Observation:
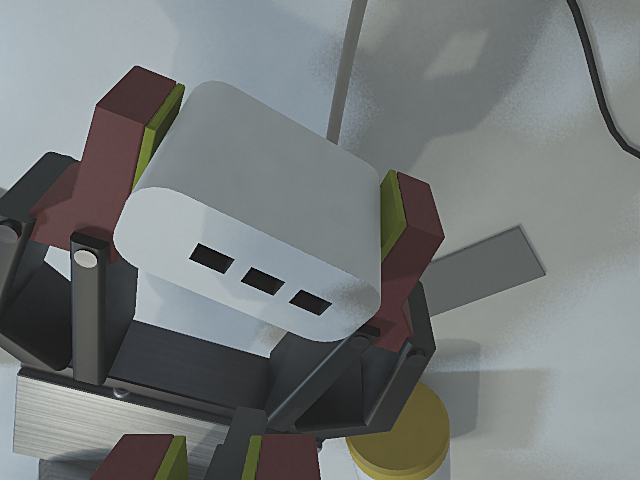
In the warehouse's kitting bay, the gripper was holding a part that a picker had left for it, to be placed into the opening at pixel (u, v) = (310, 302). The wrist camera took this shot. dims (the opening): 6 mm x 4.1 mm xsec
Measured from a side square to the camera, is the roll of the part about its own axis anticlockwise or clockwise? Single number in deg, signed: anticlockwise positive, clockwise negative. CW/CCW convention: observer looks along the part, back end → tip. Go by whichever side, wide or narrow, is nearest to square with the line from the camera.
20
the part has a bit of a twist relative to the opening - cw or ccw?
ccw
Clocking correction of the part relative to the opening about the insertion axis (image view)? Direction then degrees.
CW 37 deg
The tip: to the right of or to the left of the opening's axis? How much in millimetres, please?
7.0 mm left
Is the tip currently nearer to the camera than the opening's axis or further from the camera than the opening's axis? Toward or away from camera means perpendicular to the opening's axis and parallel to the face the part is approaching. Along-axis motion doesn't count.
further
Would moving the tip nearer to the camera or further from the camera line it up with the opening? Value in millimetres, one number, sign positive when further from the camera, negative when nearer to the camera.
-15.0
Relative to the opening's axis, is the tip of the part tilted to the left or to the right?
right
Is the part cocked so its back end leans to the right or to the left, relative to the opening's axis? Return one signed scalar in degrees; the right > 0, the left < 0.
-8
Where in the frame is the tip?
(253, 412)
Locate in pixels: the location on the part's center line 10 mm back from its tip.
(234, 468)
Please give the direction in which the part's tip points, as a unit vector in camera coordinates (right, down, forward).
[0.22, -0.67, 0.71]
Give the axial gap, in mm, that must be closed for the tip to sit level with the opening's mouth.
14.9 mm
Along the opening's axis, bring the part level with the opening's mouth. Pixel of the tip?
(266, 342)
